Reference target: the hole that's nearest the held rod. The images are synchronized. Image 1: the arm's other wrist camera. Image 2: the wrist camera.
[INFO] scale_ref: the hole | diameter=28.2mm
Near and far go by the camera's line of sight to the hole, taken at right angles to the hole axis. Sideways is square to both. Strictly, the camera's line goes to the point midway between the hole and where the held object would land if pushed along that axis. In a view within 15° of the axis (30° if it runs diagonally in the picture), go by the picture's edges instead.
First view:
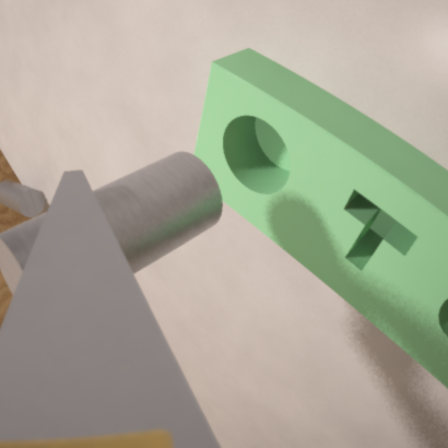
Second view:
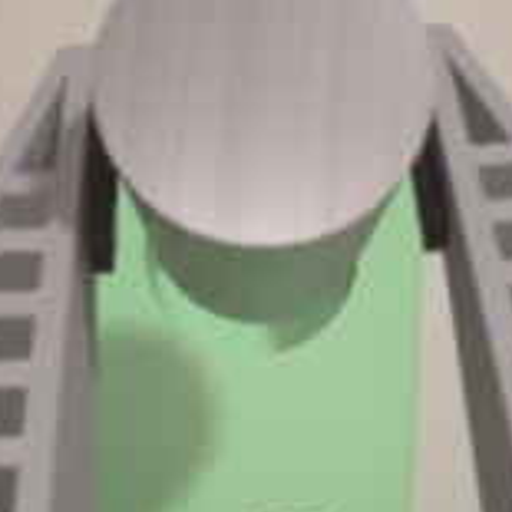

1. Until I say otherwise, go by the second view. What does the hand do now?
Swing the held rod's rear end 2° toward the bottom of the picture, pivoting on its tip. Then guide it straight in.
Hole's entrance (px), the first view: [254, 155]
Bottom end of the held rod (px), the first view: [192, 190]
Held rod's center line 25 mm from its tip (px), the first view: [123, 226]
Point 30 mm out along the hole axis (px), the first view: [194, 194]
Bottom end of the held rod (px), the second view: [258, 215]
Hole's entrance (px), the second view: [250, 250]
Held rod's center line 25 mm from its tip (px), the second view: [259, 168]
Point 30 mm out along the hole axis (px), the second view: [245, 221]
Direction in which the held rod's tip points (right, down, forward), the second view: [-0.06, 0.38, 0.92]
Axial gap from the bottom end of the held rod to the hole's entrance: 30.6 mm
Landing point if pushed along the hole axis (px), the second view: [261, 245]
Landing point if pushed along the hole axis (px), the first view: [254, 151]
